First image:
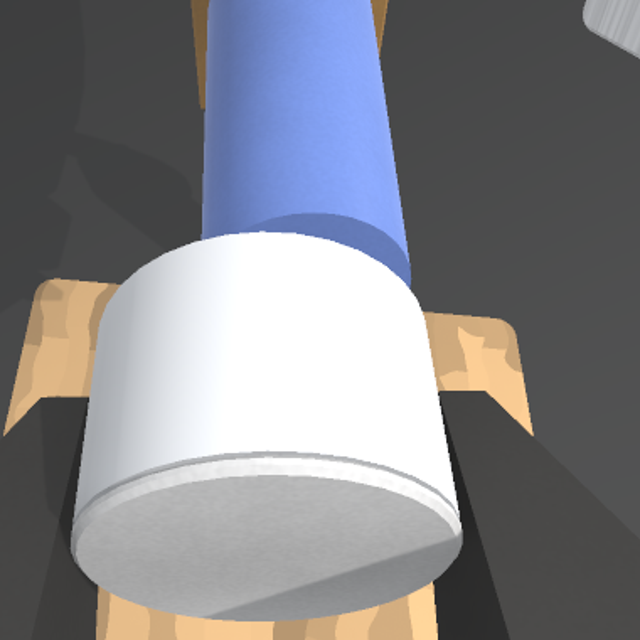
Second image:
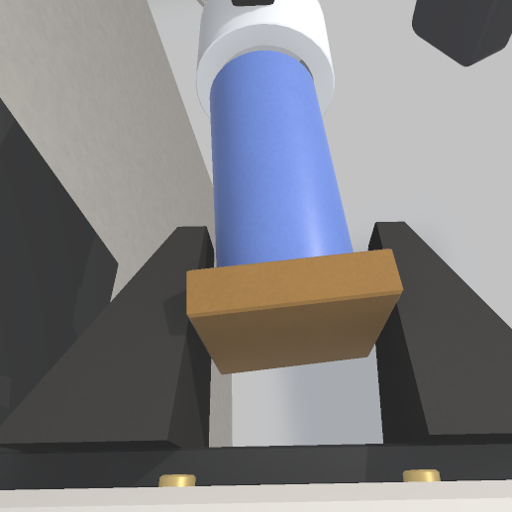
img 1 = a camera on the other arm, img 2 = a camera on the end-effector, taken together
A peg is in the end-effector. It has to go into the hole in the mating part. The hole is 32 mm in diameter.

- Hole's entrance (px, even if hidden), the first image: [262, 355]
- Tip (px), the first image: [304, 292]
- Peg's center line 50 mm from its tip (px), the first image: [292, 78]
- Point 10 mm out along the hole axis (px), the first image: [260, 302]
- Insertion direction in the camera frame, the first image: [0.01, 0.86, -0.51]
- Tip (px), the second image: [263, 100]
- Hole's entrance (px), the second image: [265, 91]
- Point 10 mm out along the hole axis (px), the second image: [266, 112]
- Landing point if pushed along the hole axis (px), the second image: [262, 73]
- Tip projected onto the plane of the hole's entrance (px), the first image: [309, 358]

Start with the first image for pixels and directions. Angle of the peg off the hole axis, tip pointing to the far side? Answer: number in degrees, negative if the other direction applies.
4

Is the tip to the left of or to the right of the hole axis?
Right

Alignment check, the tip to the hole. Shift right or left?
Left

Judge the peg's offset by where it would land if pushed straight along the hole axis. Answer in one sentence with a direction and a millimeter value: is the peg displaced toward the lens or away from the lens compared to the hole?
It is displaced 1.2 mm away from the lens.

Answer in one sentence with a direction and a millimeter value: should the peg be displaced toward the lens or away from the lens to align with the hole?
It should be displaced 1.2 mm toward the lens.
